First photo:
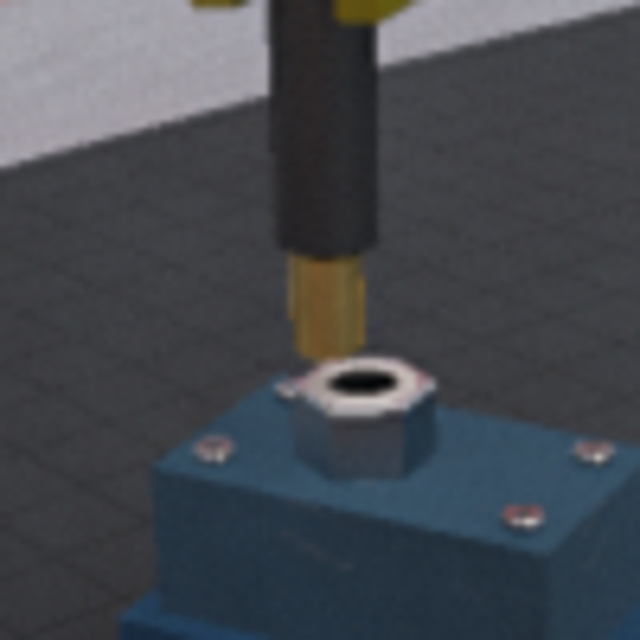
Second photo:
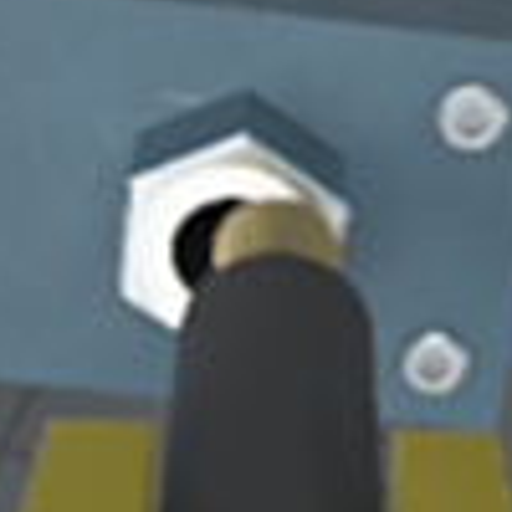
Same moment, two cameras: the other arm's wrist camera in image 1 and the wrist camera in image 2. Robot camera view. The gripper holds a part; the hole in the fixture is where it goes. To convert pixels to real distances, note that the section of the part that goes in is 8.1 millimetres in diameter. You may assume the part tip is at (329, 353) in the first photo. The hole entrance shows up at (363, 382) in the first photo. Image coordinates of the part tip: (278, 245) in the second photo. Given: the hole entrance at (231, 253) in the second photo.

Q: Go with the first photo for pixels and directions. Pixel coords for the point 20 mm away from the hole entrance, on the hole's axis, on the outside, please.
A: (360, 220)
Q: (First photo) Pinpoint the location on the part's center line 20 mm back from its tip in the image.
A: (325, 188)
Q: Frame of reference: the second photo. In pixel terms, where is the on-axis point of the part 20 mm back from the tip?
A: (274, 386)
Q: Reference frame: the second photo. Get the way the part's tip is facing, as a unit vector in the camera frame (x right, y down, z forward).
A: [-0.05, -0.49, 0.87]
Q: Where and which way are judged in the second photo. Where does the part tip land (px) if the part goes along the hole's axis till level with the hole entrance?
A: (279, 219)
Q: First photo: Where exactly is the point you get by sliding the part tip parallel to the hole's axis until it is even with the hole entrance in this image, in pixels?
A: (330, 387)
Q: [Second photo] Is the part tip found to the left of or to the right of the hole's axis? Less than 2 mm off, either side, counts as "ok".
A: right
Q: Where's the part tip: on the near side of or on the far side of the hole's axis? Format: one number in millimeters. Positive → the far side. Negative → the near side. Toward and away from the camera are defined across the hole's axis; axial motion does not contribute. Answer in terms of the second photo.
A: -2.7
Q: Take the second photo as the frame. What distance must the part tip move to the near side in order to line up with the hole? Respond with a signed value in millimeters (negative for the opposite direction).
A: -2.7
